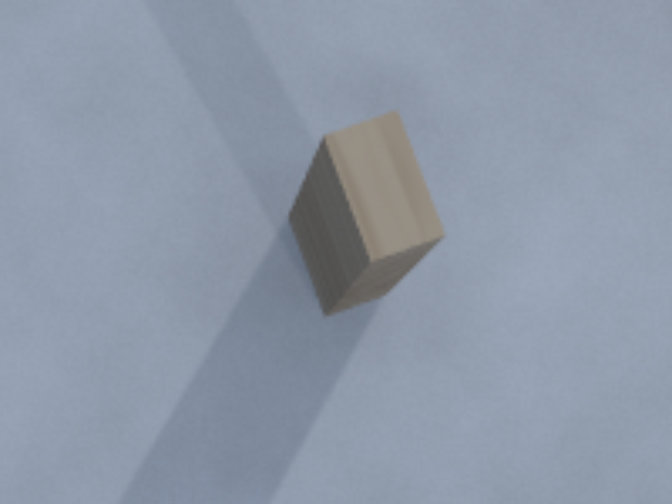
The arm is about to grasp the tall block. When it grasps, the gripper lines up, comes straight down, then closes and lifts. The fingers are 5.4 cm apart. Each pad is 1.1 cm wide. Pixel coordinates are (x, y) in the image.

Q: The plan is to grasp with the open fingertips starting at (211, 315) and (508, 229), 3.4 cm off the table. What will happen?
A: It's held firmly, and lifts cleanly.
